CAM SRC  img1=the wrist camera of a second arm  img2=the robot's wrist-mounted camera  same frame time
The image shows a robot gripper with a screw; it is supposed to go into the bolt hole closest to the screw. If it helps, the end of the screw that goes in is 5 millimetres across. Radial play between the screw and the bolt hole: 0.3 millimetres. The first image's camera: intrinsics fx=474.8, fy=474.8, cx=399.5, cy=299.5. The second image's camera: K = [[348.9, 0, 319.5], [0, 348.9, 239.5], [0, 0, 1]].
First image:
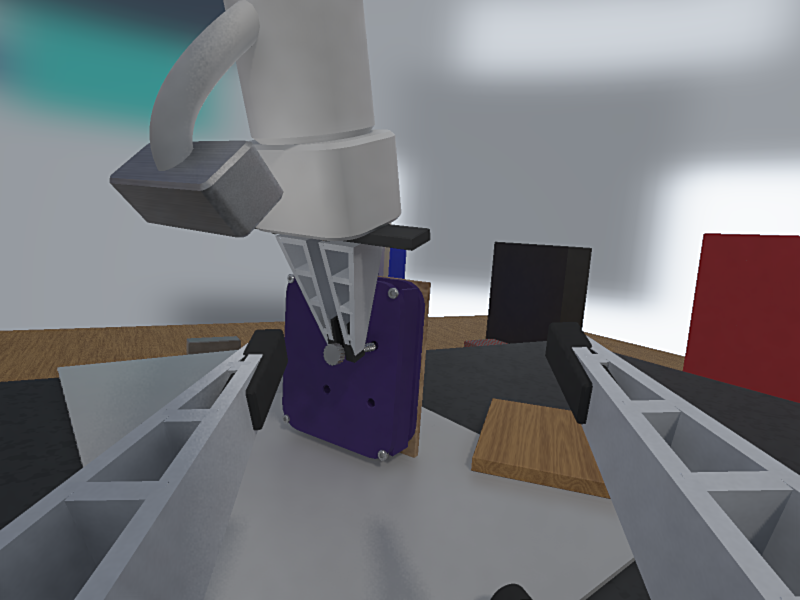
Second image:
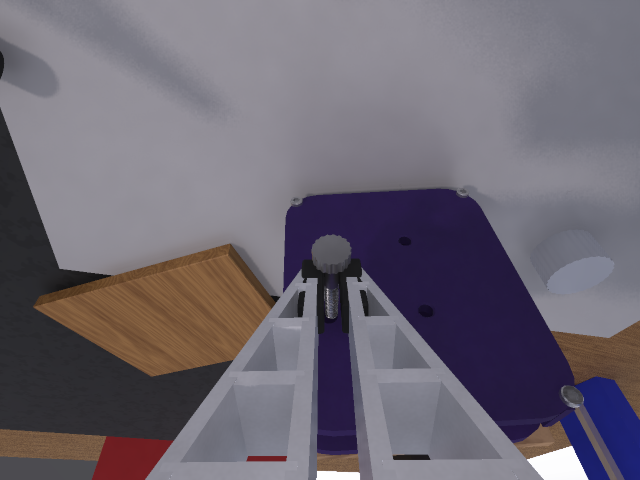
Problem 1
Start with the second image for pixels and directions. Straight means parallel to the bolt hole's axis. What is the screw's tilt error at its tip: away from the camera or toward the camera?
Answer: The tip is off by 2.2° away from the camera.
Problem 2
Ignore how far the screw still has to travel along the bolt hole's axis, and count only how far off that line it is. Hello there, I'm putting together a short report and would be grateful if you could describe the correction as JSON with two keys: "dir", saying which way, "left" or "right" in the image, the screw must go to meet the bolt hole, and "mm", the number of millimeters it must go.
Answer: {"dir": "left", "mm": 1}
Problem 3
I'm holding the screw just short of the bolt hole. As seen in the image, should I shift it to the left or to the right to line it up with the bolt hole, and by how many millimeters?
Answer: To the left, 1 mm
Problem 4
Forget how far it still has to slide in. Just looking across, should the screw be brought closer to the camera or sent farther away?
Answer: closer
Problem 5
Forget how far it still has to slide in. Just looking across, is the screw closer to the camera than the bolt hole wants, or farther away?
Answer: farther away
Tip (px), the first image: (372, 346)
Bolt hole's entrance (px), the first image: (374, 345)
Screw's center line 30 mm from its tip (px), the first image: (340, 352)
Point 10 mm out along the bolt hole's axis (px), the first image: (364, 348)
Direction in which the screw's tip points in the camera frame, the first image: [0.55, -0.03, 0.83]
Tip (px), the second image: (331, 313)
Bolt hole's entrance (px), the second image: (329, 315)
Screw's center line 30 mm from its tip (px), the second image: (331, 264)
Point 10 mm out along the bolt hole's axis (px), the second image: (328, 300)
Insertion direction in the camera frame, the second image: [0.03, 0.69, 0.72]
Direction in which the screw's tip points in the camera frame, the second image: [0.02, 0.67, 0.75]
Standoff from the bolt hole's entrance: 0 mm
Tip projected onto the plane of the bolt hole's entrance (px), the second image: (331, 313)
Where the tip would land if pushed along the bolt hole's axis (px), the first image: (372, 346)
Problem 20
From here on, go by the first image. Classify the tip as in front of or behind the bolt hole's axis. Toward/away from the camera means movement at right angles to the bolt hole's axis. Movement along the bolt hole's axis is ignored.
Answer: Behind
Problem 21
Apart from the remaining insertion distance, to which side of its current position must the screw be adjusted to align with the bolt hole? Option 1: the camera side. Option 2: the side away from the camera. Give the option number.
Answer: 1
